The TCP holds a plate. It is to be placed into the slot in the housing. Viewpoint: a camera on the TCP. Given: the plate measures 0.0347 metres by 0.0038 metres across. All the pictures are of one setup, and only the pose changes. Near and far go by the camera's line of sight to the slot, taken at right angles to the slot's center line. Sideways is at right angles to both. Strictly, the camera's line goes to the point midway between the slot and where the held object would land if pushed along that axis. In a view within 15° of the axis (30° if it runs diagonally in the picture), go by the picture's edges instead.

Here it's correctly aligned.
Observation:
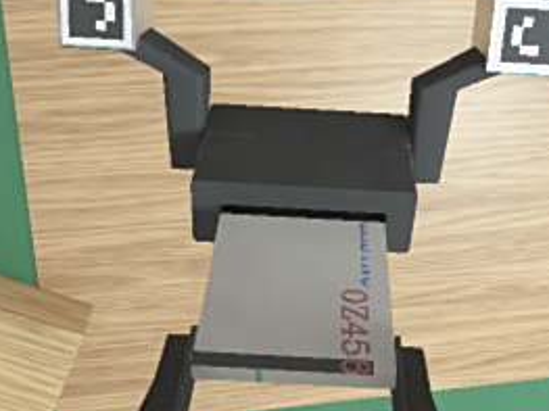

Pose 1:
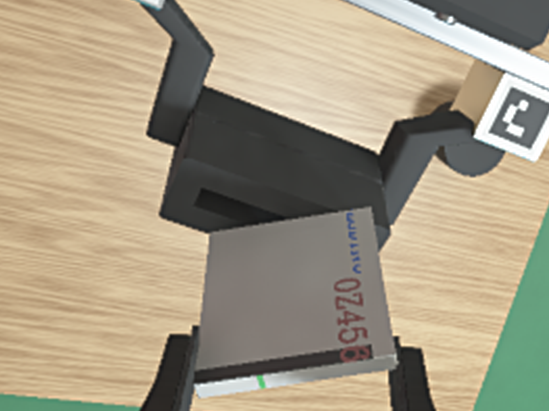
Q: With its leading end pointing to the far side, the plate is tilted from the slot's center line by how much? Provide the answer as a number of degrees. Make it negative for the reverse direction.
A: -1

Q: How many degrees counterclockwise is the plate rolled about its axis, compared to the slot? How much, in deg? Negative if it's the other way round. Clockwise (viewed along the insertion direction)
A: 35

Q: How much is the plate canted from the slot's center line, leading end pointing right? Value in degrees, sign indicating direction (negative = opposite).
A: -1

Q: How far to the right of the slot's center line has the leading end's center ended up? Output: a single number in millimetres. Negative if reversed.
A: 3.2

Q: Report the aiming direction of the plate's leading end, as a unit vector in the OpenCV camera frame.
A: [-0.04, -0.55, 0.83]

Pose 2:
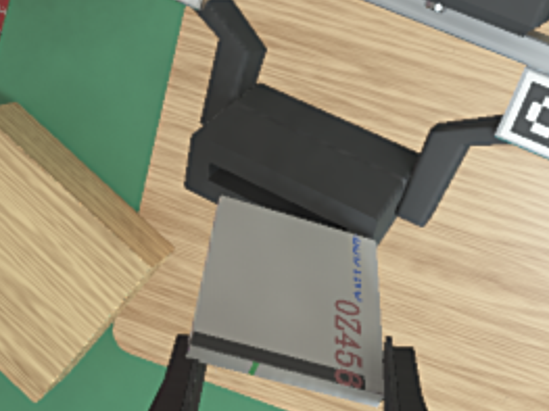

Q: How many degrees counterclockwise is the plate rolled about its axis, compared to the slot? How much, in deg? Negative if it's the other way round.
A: -8

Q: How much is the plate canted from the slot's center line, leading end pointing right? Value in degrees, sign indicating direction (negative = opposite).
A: -22

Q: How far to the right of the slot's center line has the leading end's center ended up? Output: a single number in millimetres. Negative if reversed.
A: 6.7

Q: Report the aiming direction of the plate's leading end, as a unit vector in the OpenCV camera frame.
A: [0.03, -0.56, 0.83]

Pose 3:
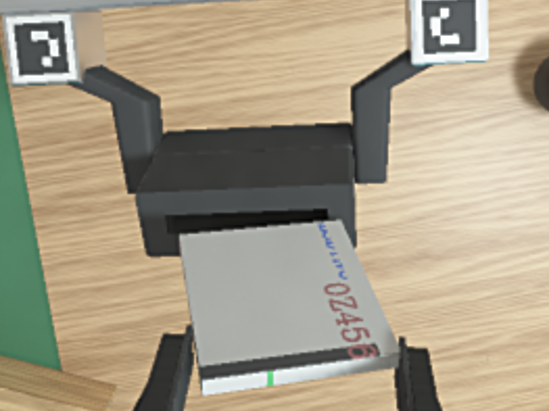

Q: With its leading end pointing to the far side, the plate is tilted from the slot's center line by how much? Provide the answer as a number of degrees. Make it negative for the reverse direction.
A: -1

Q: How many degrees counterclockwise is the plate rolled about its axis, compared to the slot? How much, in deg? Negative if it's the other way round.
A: -7

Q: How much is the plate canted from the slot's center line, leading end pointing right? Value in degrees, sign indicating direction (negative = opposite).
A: -16

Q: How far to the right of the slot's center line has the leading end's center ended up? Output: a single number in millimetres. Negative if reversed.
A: 3.6

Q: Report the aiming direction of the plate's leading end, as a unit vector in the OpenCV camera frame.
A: [-0.24, -0.49, 0.84]
